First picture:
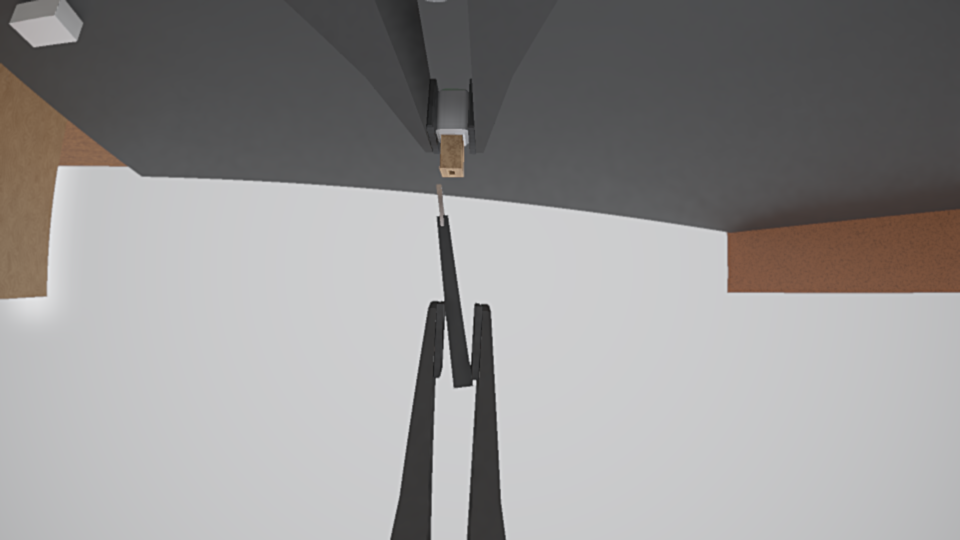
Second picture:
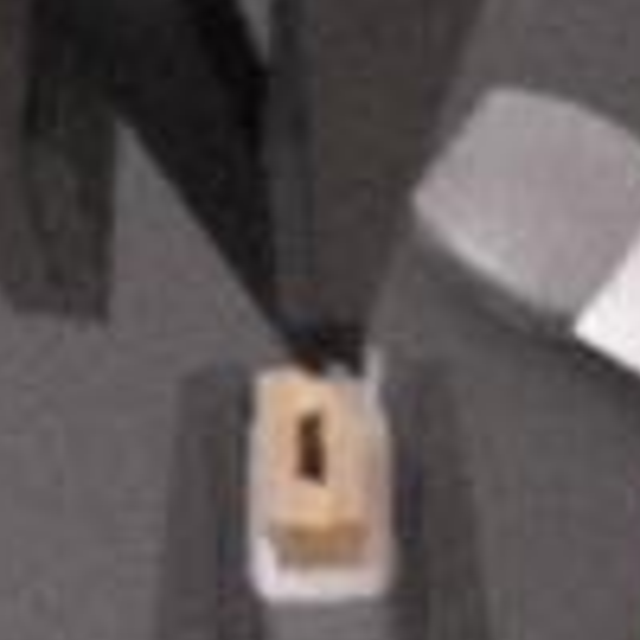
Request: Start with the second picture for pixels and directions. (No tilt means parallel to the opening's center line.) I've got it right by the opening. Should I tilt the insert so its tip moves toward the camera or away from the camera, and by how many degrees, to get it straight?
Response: Tip away from the camera, 2°

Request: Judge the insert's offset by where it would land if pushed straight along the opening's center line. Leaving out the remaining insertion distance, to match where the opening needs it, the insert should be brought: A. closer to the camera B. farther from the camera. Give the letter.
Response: A

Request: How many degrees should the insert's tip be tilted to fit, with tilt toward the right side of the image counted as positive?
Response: -8°

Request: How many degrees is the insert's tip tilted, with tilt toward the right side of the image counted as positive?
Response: 8°

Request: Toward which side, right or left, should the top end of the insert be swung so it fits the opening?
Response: right

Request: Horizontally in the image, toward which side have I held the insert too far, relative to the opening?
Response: The right.

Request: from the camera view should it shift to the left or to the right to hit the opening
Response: to the left

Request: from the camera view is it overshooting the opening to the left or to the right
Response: to the right
